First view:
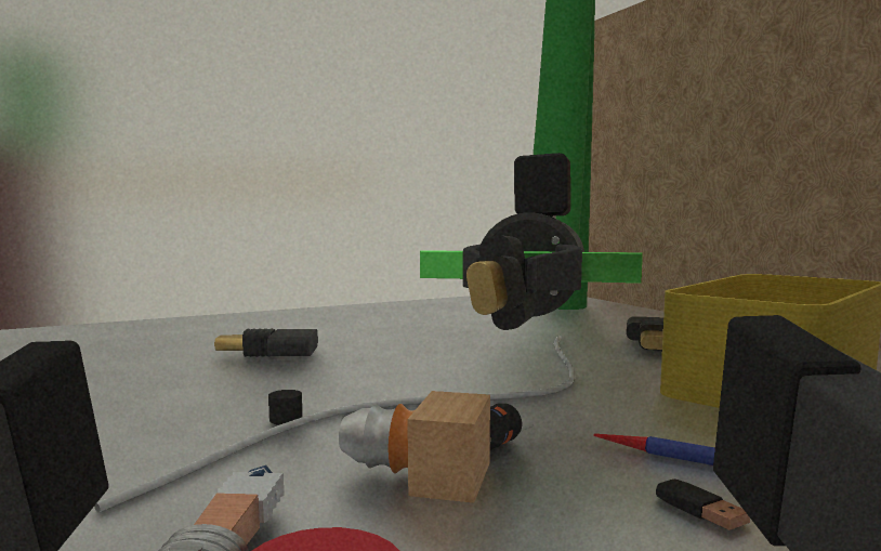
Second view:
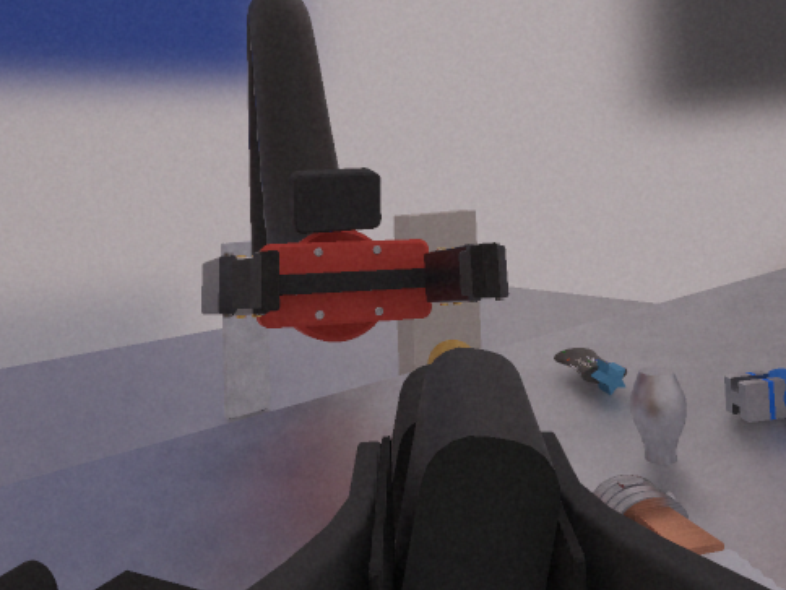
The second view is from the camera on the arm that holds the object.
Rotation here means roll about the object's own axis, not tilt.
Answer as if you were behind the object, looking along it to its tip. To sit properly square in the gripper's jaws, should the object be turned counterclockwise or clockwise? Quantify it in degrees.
counterclockwise, 12 degrees
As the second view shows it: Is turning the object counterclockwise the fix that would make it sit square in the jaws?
yes
